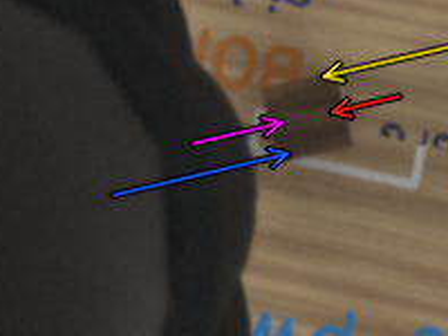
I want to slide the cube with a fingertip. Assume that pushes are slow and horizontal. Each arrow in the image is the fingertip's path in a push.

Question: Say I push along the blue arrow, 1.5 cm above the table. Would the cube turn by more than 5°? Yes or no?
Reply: Yes
